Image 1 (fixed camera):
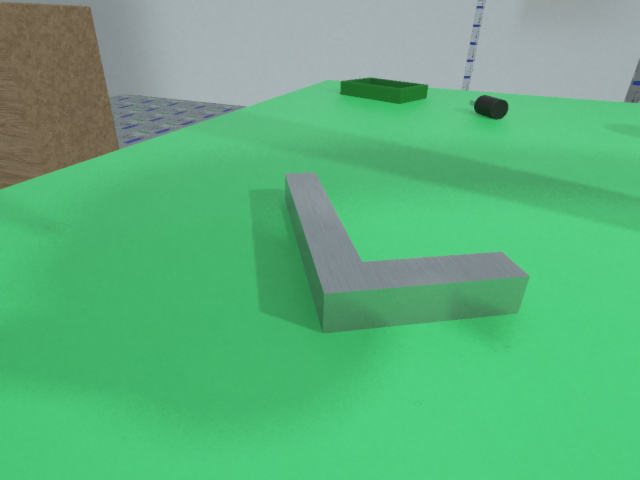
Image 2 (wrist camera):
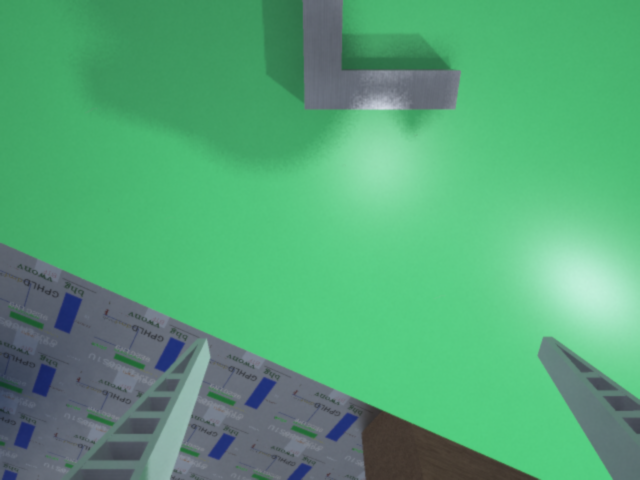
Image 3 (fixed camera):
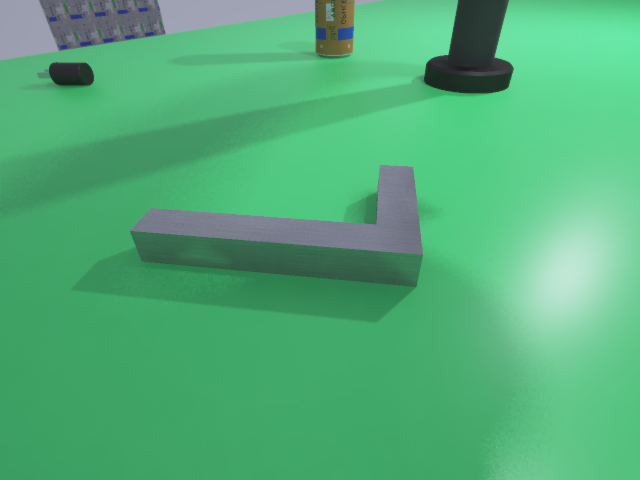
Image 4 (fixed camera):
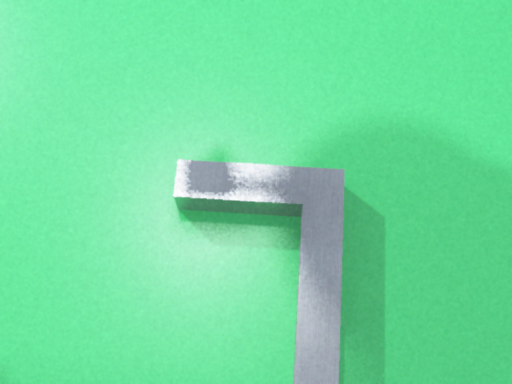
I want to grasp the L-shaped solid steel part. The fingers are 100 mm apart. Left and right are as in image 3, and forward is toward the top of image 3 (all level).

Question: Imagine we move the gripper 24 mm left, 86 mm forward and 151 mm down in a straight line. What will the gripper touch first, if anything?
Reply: The table
